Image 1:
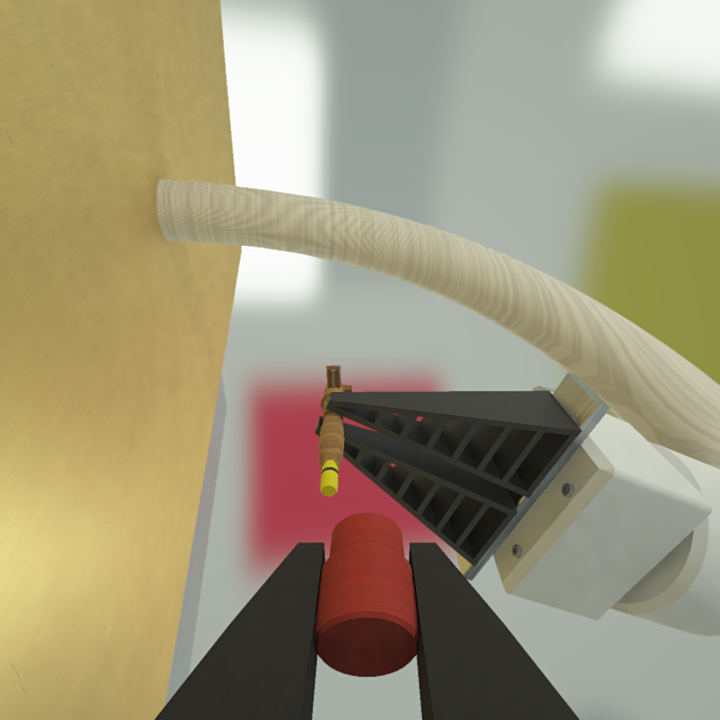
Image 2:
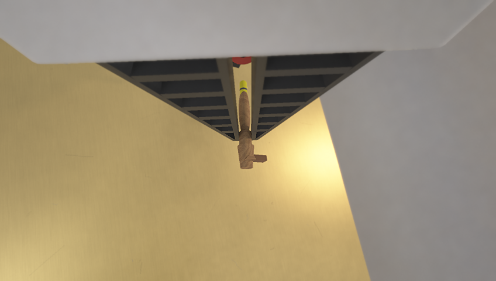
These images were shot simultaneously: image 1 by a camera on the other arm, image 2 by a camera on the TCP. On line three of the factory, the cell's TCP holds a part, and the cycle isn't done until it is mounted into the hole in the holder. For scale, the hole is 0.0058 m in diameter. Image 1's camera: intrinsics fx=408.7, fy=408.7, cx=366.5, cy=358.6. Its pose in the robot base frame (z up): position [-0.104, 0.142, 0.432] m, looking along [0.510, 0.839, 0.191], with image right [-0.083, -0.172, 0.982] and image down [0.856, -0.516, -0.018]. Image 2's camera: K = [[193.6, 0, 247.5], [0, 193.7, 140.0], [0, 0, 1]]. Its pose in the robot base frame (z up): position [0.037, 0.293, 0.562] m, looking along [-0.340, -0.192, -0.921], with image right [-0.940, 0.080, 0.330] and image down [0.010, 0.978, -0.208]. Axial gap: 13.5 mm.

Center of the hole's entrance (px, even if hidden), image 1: x=367, y=537
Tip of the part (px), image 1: x=328, y=491
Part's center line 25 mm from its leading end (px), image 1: x=331, y=439
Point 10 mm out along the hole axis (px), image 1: x=367, y=510
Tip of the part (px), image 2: x=243, y=82
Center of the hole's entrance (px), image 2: x=242, y=54
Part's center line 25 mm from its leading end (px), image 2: x=244, y=113
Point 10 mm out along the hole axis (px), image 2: x=243, y=65
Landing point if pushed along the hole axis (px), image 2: x=242, y=67
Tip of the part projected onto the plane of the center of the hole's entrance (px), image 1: x=324, y=526
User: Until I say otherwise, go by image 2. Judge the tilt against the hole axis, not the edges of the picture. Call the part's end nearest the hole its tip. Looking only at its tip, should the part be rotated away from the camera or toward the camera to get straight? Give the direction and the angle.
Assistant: Away from the camera, 3°
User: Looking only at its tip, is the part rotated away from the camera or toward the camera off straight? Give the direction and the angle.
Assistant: Toward the camera, 3°
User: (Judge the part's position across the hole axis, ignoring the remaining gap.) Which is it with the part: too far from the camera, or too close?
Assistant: Too far from the camera, 12.1 mm.
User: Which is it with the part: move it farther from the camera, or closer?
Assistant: Move it closer to the camera, 12.1 mm.
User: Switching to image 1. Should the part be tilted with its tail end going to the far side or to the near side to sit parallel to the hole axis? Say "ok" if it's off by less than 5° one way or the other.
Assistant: ok
